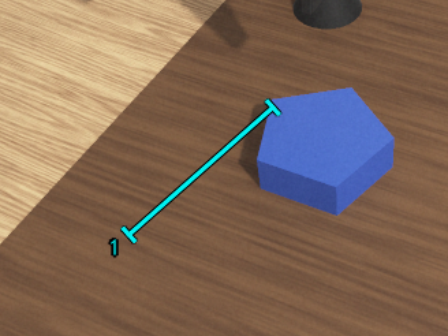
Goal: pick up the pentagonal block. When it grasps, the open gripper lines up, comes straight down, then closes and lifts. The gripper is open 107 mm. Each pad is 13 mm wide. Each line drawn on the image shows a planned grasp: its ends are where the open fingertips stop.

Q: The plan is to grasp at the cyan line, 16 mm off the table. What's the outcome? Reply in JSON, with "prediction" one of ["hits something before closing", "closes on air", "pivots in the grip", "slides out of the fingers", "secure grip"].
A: {"prediction": "hits something before closing"}
